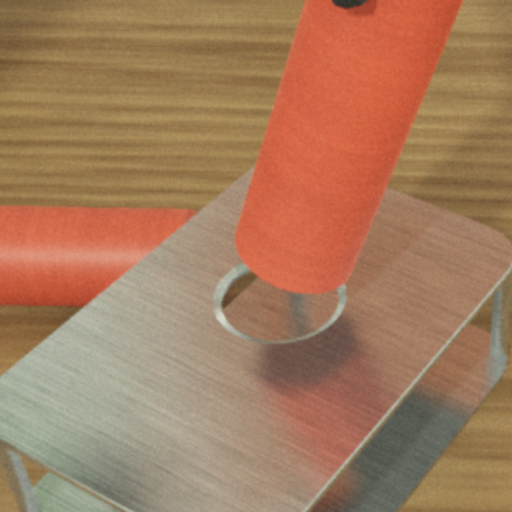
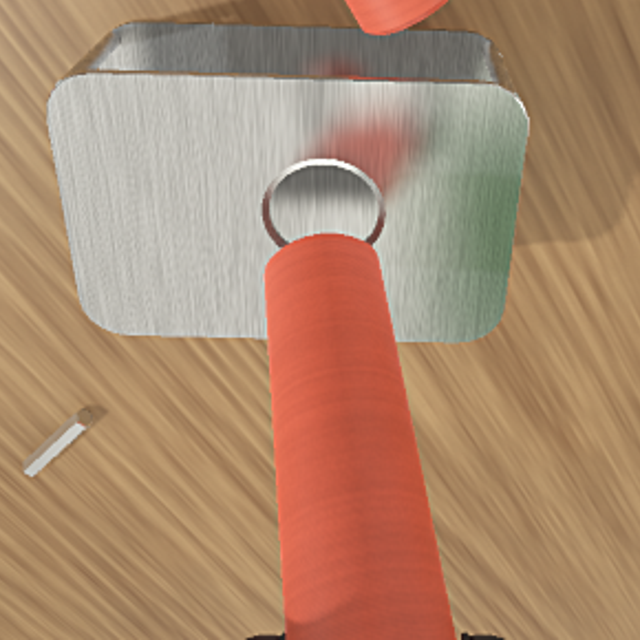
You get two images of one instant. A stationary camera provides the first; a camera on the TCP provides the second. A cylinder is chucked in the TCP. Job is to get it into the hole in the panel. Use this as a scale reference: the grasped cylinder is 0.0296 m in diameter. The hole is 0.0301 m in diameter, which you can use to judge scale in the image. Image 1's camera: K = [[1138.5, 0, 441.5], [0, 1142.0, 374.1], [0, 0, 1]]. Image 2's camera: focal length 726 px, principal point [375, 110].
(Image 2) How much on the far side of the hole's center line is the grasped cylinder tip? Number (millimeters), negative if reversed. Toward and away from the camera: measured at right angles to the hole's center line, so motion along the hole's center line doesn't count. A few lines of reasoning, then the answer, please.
Image 2: tip at [321, 264], hole at [323, 213]
Image 1: tip at [292, 255], hole at [279, 296]
Let g be the gap along the axis, d the offset away from image 2's camera, and s the offset to the right in image 2
s ≈ 1.0 mm
In image 2 it looks 13.0 mm out along the axis: 0.55 g + 0.84 d = 13.0
In image 1 it looks 9.5 mm out along the axis: 0.74 g - 0.49 d + 0.46 s = 9.5
Solving: g = 15.7 mm, d = 5.2 mm
Final answer: 5.2
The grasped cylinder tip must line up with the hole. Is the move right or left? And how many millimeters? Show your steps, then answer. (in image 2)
Tip at [321, 264], hole at [323, 213]
Gap along the axis ≈ 15.7 mm
Pushed straight in, it lands at [325, 229]
Its miss has a component of 3.5 px right
Scale that way ≈ 3.63 px/mm
Offset = 3.5 / 3.63 = 1.0 mm
Final answer: 1.0 mm left
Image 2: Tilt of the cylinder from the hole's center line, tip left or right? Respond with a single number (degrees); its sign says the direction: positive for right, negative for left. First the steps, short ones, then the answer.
Tip at [321, 264]
50 mm back along its center line: [347, 461]
If it were straight, that would be at [304, 422]
The difference has a component of 49.0 px right
At about 4.96 px/mm, that's 49.0 / 4.96 = 9.9 mm
Its rear end leans asin(9.9 / 50) = 11° that way, so its tip points left
Final answer: -11
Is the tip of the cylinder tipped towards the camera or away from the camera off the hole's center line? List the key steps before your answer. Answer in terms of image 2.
If it were straight, the cylinder would be seen about 37° from end-on
It's seen about 54° from end-on
Its rear end leans 54 - 37 = 17° away from the camera, so its tip points towards the camera
Final answer: towards
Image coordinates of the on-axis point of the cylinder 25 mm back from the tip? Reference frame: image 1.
[320, 177]
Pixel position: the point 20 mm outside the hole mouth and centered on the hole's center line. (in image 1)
[272, 235]
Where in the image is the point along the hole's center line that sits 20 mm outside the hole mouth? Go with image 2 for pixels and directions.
[318, 257]
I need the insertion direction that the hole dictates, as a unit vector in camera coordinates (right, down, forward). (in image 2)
[0.00, -0.42, 0.91]
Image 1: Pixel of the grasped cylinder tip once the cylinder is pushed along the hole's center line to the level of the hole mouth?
[297, 302]
